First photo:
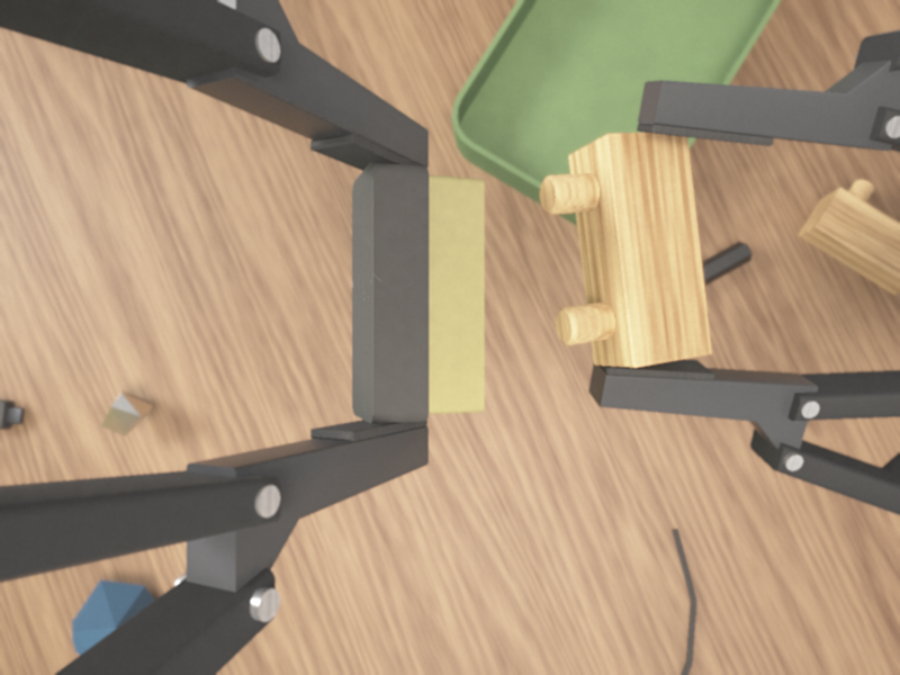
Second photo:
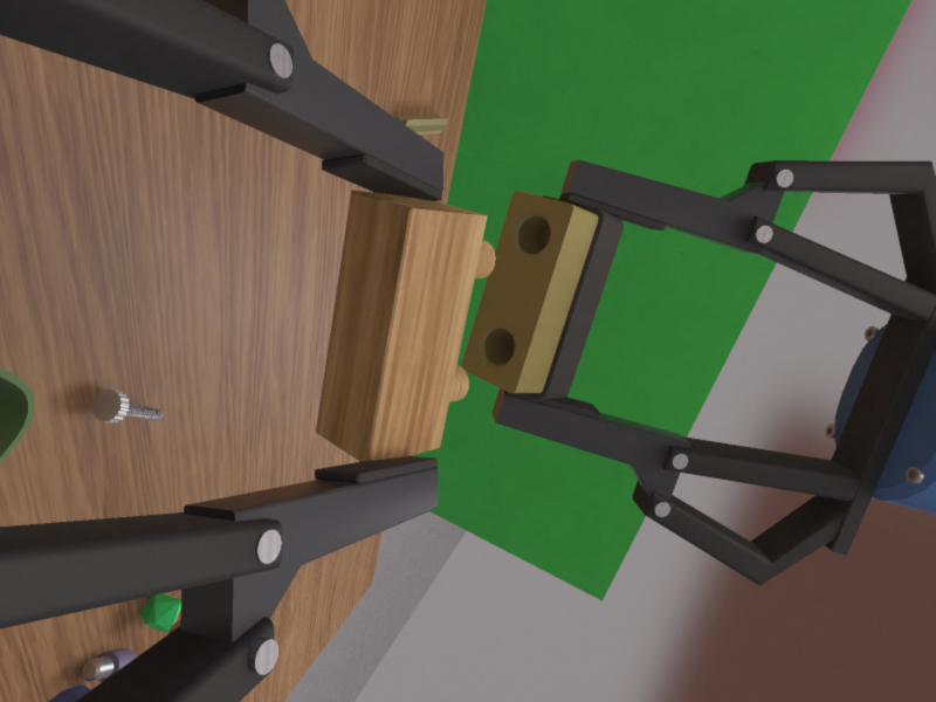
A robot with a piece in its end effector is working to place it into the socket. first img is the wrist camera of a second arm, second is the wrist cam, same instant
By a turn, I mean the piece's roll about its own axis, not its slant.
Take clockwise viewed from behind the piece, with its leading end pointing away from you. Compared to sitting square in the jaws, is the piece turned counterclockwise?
No

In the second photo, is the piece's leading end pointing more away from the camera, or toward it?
Away
